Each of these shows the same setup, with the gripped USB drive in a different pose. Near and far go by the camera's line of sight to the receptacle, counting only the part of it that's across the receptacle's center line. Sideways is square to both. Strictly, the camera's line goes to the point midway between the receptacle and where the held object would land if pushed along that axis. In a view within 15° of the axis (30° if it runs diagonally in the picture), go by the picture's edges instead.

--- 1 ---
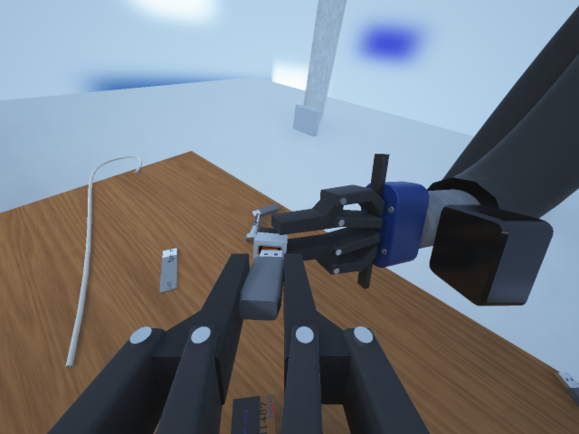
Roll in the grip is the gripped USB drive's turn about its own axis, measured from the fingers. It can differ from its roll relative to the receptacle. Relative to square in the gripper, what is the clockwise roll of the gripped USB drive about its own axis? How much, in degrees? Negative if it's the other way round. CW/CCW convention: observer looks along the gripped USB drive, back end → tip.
0
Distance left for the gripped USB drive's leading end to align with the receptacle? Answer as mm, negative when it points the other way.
1.8
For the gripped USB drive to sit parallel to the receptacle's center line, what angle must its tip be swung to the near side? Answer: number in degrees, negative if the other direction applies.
1
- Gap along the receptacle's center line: 2.8 mm

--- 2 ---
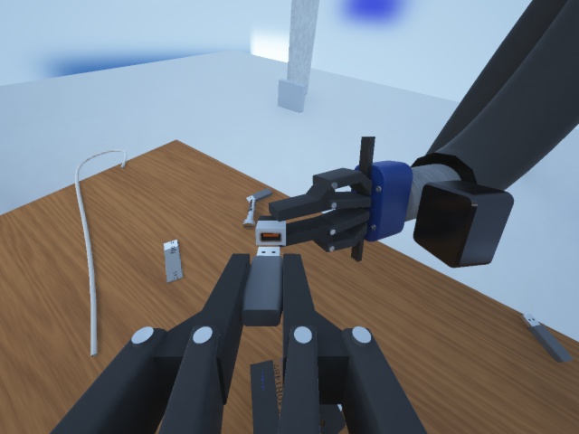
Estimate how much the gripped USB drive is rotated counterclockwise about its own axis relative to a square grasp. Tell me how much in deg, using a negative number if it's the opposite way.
0
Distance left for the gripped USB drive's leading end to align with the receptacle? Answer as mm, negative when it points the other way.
0.0
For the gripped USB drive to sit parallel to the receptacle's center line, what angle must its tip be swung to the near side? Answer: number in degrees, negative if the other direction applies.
0
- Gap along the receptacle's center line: 15.4 mm

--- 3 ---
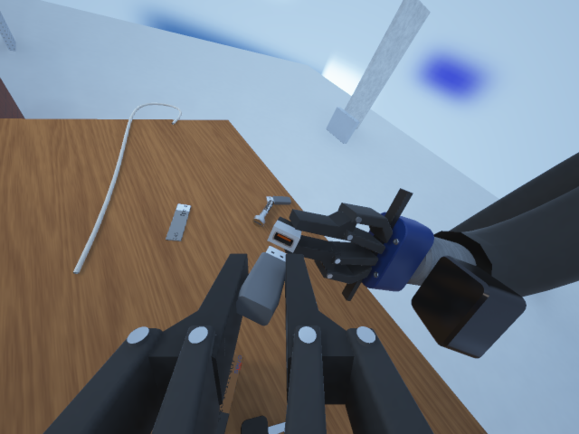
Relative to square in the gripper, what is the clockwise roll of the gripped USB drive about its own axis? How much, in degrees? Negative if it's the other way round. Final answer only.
23
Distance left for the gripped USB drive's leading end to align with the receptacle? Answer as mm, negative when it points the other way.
0.0
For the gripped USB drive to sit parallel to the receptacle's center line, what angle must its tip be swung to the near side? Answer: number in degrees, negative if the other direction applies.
0
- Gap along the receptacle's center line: 20.0 mm

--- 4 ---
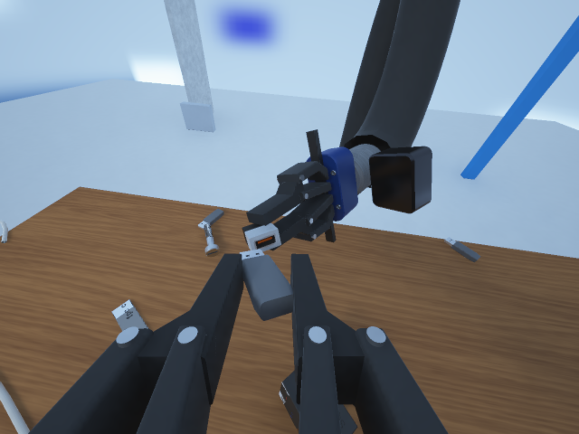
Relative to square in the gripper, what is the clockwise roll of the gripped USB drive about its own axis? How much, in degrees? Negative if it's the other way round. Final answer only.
-1
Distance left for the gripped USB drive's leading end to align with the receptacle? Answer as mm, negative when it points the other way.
-12.1
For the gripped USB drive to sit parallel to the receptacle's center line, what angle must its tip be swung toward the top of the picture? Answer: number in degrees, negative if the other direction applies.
0
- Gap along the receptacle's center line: 10.0 mm

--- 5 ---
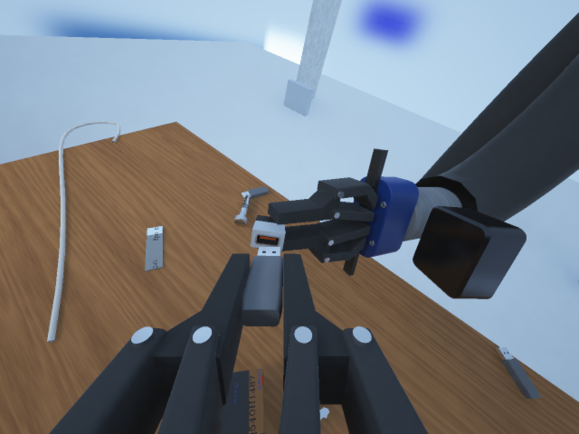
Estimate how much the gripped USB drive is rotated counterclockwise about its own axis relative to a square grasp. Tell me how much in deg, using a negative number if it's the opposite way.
0
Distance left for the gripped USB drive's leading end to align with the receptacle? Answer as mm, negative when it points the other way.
2.1
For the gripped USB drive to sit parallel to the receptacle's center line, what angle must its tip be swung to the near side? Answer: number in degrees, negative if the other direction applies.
0
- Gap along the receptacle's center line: 6.2 mm

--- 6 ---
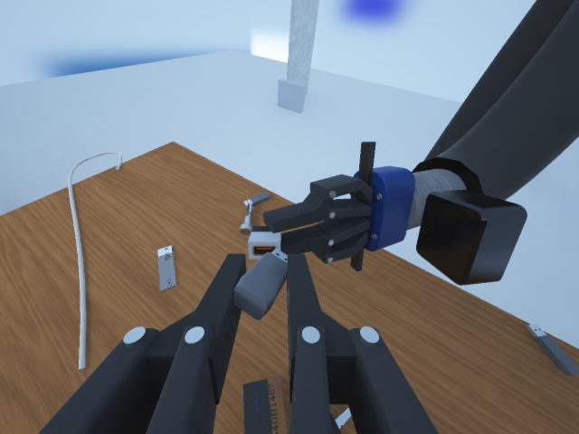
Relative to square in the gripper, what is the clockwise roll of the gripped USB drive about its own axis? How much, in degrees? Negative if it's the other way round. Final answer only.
27
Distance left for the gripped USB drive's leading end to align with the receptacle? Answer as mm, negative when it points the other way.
10.9
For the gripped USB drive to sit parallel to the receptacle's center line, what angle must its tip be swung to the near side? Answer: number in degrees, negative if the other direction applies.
10
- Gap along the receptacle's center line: 6.5 mm

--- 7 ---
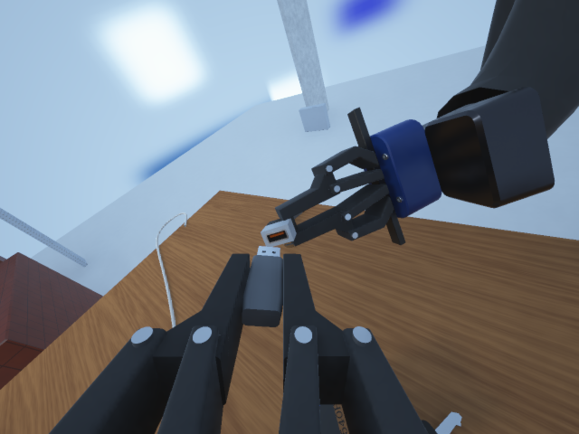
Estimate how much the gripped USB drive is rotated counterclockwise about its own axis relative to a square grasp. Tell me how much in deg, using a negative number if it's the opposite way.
-5
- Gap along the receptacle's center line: 16.9 mm

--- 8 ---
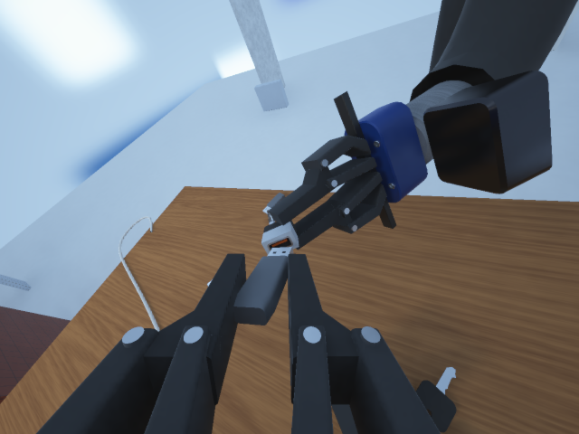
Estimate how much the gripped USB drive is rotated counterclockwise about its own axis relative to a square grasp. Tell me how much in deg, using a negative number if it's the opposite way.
13
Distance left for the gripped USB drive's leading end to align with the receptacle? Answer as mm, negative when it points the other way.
1.6
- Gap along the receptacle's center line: 5.5 mm
